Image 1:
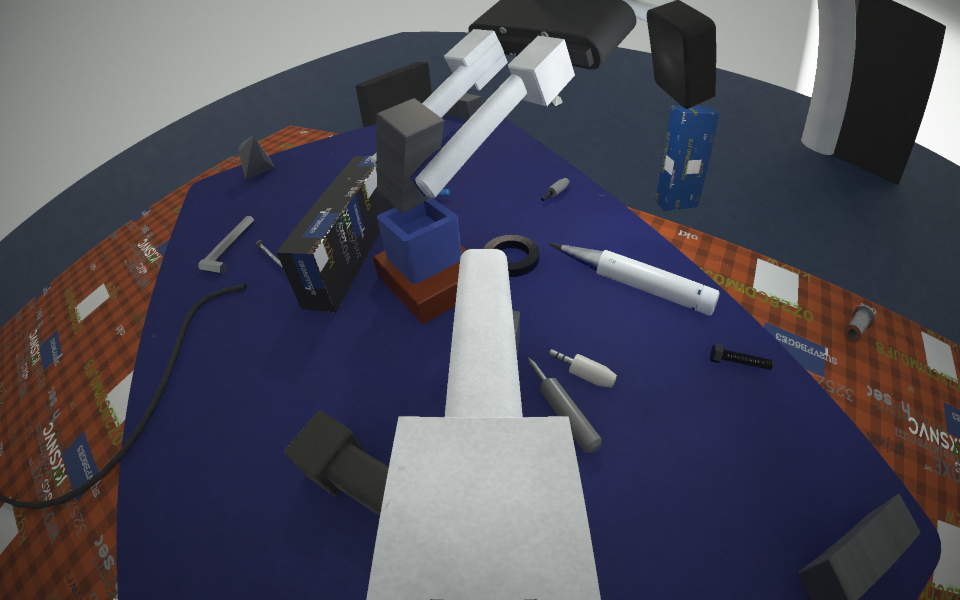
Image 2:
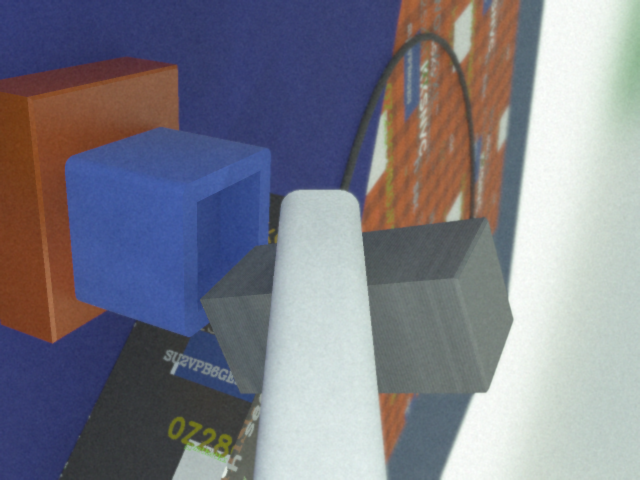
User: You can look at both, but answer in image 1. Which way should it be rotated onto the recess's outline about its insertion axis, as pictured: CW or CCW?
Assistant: CW

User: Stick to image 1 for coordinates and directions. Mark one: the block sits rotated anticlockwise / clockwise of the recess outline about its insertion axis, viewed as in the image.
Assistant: anticlockwise

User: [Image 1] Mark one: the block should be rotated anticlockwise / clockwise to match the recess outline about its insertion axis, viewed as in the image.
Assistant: clockwise

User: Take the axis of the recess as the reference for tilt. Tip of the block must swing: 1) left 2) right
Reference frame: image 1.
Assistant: 2

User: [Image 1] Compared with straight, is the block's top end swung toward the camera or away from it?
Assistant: The top end is swung toward the camera.

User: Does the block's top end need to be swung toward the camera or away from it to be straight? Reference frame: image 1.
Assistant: The top end needs to be swung away from the camera.

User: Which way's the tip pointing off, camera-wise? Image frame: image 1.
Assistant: Away from the camera.

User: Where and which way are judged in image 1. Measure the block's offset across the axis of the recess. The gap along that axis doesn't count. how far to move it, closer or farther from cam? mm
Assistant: closer, 16 mm

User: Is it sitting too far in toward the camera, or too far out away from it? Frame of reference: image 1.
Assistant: Too far out away from it

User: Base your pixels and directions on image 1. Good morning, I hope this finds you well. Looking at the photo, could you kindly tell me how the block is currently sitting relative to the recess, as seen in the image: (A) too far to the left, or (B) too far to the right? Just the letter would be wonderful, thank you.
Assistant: A

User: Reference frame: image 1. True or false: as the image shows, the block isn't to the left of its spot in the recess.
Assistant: False

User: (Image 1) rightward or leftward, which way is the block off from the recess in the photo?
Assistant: leftward
